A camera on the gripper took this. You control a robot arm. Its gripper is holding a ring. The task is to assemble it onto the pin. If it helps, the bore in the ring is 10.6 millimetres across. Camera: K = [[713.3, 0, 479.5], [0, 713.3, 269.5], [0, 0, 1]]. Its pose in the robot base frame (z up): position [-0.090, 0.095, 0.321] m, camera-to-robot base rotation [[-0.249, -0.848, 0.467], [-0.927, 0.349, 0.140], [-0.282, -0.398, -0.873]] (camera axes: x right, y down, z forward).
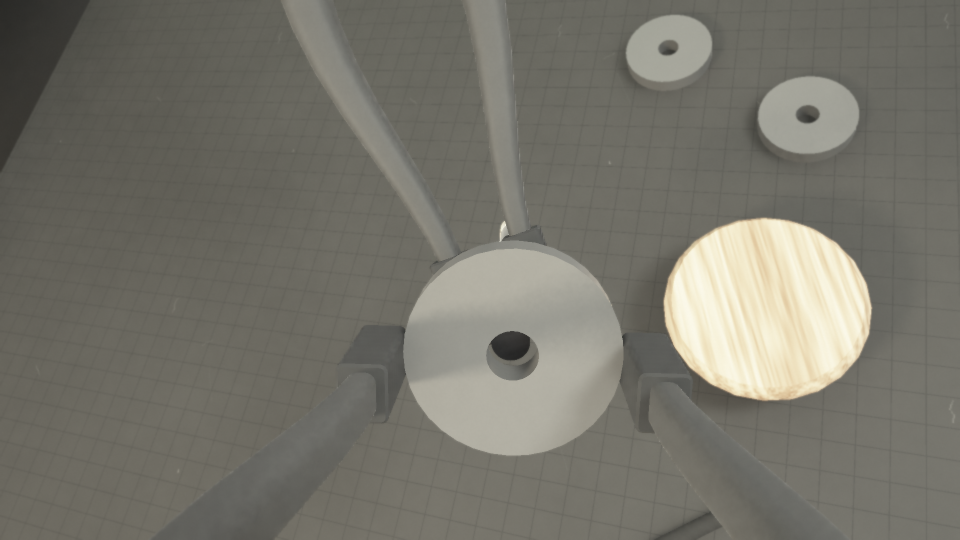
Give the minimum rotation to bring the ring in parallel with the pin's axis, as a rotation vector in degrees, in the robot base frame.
[0, 0, 0]
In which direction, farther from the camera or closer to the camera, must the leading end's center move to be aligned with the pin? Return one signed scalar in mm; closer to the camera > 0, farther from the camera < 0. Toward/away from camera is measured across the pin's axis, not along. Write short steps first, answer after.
Leading end at (512, 342), pin at (510, 342)
Gap along the axis ≈ 2.9 mm
Pushed straight on, it lands at (512, 337)
Its miss has a component of 4.6 px closer to the camera
Scale that way ≈ 4.37 px/mm
Offset = 4.6 / 4.37 = 1.1 mm
Answer: -1.1
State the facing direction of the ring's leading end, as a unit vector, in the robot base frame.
[0.65, 0.00, -0.76]
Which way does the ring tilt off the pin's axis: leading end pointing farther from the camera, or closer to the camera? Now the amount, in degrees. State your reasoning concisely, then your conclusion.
If it were straight, the ring would be seen about 20° from end-on
It's seen about 20° from end-on
Its rear end leans 20 - 20 = 0°
Answer: 0°
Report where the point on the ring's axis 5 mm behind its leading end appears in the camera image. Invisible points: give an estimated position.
(512, 350)
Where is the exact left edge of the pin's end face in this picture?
(491, 341)
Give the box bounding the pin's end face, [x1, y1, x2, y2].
[491, 323, 530, 360]
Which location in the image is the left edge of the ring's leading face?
(409, 338)
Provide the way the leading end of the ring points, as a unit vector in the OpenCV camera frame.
[0.05, -0.25, 0.97]
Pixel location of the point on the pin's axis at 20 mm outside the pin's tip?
(509, 378)
